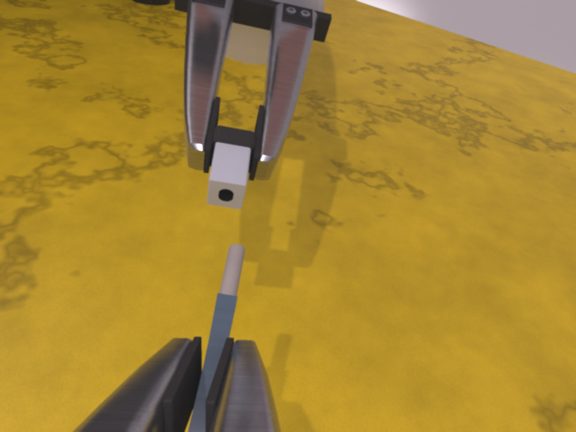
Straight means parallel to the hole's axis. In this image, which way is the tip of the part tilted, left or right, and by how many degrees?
Right, 4 degrees

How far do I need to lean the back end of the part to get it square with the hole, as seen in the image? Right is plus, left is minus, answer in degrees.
4°

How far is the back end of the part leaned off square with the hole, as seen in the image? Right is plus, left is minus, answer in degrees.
-4°

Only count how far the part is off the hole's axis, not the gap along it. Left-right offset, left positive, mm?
-6.8 mm

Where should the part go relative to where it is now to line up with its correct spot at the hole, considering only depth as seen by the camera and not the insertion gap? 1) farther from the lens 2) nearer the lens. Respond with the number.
1

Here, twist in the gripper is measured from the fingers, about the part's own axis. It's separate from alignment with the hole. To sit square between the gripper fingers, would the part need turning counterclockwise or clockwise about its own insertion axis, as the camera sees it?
Counterclockwise

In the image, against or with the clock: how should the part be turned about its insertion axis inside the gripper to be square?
against the clock

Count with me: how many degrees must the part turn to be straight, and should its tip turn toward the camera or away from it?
4 degrees, away from the camera.

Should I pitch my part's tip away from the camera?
Yes.
